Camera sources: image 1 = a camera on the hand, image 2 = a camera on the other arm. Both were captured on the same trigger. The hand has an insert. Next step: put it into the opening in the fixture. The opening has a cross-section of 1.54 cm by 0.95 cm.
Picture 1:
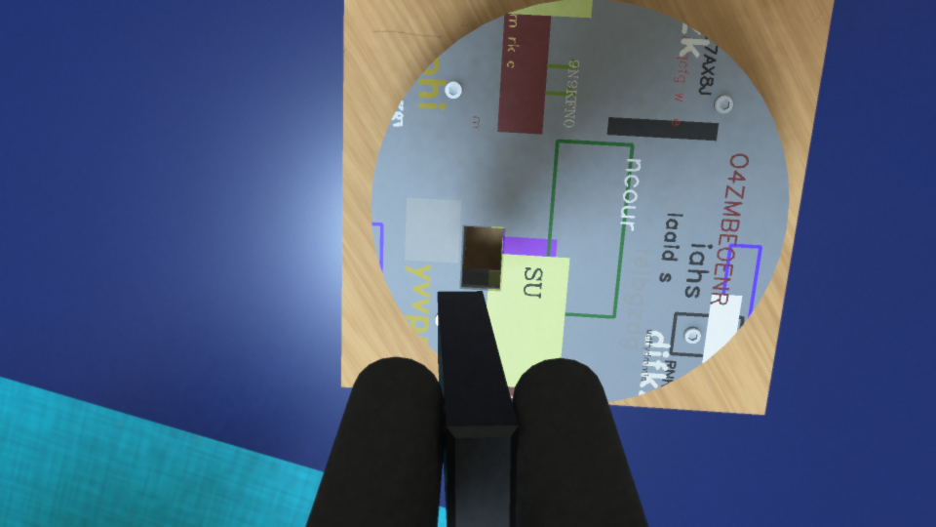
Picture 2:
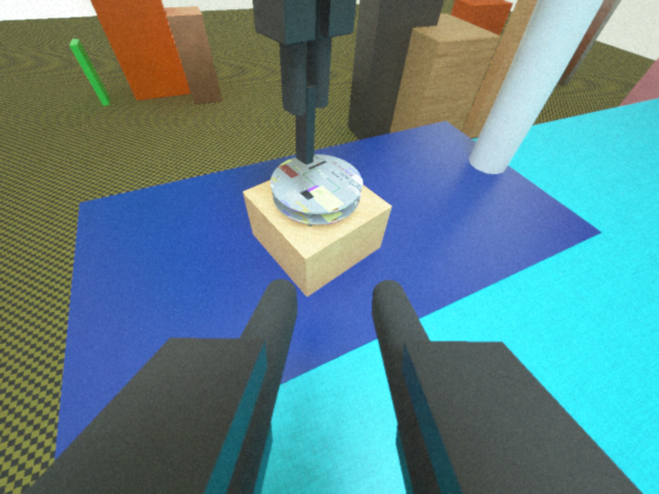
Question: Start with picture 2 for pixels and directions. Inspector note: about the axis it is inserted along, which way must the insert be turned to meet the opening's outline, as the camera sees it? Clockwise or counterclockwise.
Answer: clockwise

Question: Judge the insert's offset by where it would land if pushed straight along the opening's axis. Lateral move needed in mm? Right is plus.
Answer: 1.5 mm

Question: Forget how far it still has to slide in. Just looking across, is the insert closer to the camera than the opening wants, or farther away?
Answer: closer

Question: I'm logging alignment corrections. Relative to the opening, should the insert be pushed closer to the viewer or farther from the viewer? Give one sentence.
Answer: It should be pushed farther from the viewer.

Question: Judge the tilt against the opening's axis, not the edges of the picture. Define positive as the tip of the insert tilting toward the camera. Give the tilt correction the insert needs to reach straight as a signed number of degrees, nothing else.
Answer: -5.9

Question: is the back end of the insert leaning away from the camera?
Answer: yes

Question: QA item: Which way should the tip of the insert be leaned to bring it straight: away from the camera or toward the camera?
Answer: The tip should be leaned 5.9° away from the camera.

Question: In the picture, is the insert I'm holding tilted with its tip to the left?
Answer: Yes
